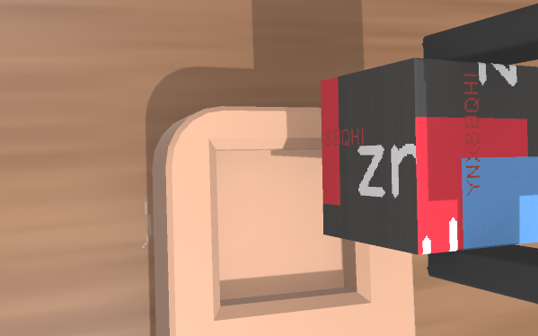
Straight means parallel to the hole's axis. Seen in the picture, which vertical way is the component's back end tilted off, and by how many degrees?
Down, 2°
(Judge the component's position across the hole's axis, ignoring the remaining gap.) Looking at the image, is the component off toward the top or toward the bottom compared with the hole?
It's off toward the top of the image.
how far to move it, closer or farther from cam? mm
closer, 12.6 mm
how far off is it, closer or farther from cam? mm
farther, 12.6 mm
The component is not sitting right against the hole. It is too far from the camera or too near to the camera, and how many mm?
Too far from the camera, by 12.6 mm.
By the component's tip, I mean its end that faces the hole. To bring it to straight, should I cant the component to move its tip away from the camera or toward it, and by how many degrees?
Tip away from the camera, 5°
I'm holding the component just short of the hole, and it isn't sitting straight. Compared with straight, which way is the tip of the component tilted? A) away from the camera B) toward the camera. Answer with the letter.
B
